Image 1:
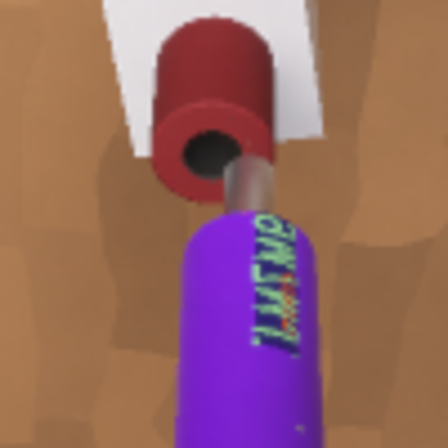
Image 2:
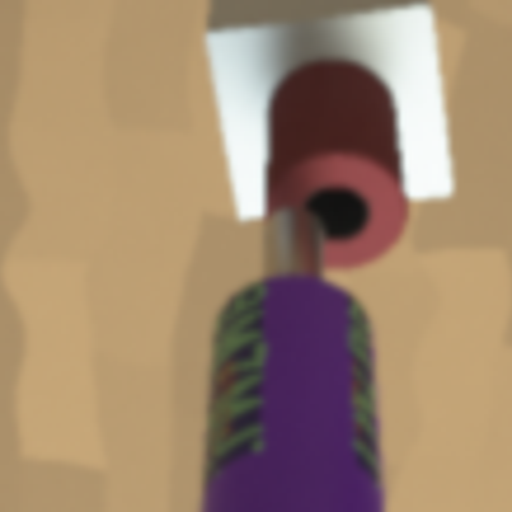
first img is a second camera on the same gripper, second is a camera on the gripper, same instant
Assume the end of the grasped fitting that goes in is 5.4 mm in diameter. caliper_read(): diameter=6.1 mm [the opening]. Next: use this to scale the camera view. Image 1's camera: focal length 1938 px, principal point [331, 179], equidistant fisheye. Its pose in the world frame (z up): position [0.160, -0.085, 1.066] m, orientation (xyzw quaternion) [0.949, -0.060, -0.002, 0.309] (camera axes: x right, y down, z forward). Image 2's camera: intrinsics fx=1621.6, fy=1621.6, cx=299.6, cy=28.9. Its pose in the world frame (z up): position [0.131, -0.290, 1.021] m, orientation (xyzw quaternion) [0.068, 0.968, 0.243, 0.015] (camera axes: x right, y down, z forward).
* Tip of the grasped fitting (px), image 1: [249, 174]
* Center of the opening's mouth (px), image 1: [212, 155]
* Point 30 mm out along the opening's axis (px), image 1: [207, 338]
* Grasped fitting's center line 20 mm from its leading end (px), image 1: [249, 294]
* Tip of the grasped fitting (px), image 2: [293, 231]
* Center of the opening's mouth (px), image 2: [335, 214]
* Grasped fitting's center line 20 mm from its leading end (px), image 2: [292, 375]
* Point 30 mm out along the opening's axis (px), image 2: [344, 437]
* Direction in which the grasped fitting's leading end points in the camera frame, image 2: [0.00, -0.47, 0.88]
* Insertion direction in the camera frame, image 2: [0.00, -0.47, 0.88]
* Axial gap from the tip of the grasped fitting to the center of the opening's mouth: 3.1 mm
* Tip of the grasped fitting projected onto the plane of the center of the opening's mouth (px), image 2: [293, 211]
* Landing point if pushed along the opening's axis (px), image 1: [249, 157]
